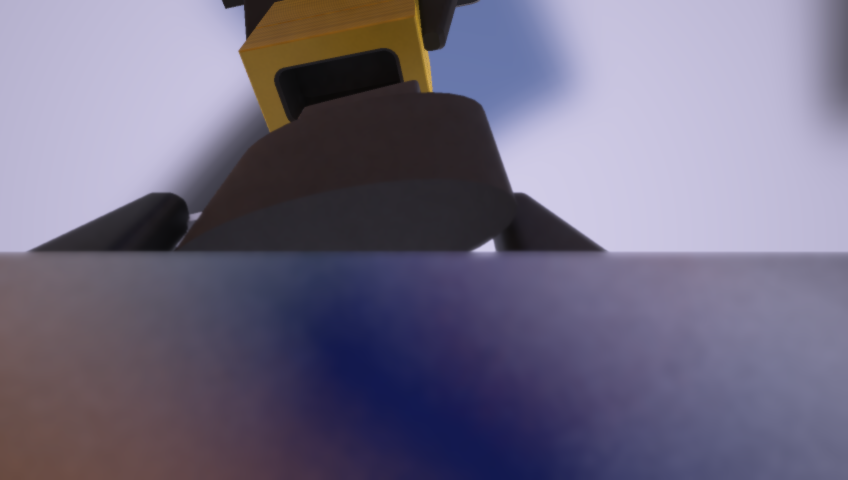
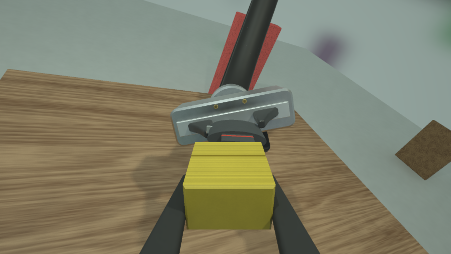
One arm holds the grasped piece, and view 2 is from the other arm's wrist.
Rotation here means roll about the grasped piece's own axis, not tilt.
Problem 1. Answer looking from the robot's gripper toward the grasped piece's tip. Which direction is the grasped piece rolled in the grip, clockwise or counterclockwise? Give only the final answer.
counterclockwise
